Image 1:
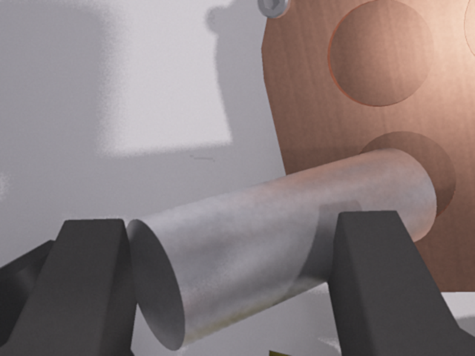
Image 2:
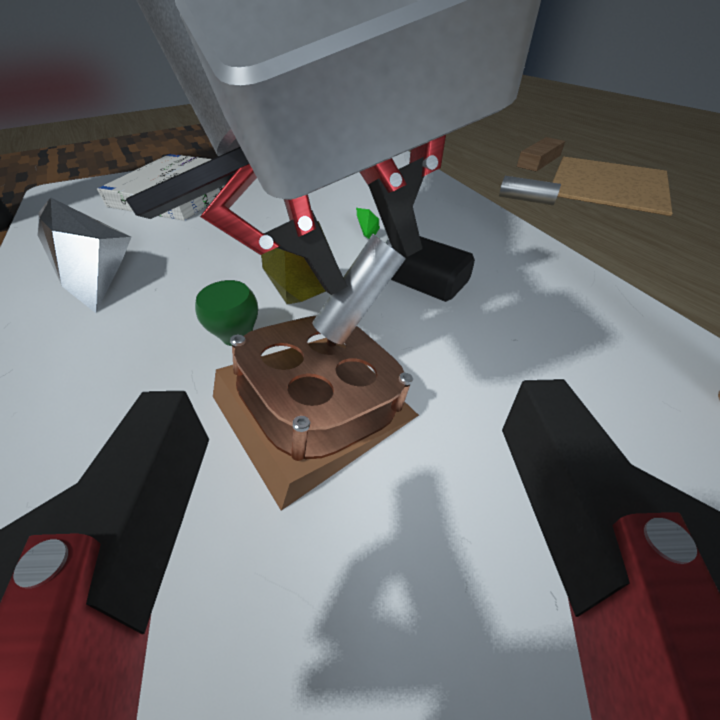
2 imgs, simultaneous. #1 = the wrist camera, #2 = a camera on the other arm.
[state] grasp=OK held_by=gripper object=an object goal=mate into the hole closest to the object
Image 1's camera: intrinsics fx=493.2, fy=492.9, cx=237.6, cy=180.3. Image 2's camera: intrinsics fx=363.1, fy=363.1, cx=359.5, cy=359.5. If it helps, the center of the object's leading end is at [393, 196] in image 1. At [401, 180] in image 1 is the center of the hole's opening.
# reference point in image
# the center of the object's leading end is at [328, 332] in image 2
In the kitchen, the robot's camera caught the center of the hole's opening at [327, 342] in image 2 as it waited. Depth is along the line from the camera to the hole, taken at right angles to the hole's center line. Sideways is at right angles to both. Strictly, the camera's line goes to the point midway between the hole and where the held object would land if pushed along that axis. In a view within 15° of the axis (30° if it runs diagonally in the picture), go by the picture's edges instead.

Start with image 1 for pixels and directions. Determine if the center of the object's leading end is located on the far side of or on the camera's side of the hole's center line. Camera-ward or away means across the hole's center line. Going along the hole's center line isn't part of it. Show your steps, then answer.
Image 1: tip at [393, 196], hole at [401, 180]
Image 2: tip at [328, 332], hole at [327, 342]
Let g be the gap along the axis, d the offset away from image 1's camera, and s the offset to the right in image 1
s ≈ 0.0 mm
In image 1 it looks 3.0 mm out along the axis: 0.3 g + 0.95 d = 3.0
In image 2 it looks 4.5 mm out along the axis: 0.81 g + 0.59 d - 0.03 s = 4.5
Solving: g = 4.2 mm, d = 1.8 mm
=> Far side

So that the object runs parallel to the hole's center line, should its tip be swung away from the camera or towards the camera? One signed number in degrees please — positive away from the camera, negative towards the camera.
15

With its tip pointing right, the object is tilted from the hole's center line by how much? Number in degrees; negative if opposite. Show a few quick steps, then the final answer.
Tip at [393, 196]
30 mm back along its center line: [246, 249]
If it were straight, that would be at [350, 274]
The difference has a component of 108.2 px left
At about 8.1 px/mm, that's 108.2 / 8.1 = 13.4 mm
Its back end leans asin(13.4 / 30) = 27° that way, so its tip points right
=> 27
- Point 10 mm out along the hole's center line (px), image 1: [392, 197]
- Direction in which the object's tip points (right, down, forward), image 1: [0.82, -0.23, 0.52]
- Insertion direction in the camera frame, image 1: [0.43, -0.27, 0.86]
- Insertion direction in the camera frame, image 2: [-0.17, 0.77, 0.61]
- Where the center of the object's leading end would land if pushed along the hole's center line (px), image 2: [327, 340]
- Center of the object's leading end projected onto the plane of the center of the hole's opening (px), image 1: [396, 188]
